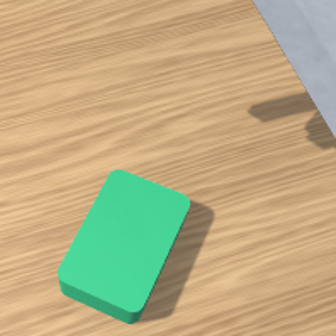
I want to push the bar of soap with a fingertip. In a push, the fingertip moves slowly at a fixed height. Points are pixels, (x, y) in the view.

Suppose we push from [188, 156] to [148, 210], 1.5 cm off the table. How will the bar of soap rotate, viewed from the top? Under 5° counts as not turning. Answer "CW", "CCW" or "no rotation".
no rotation
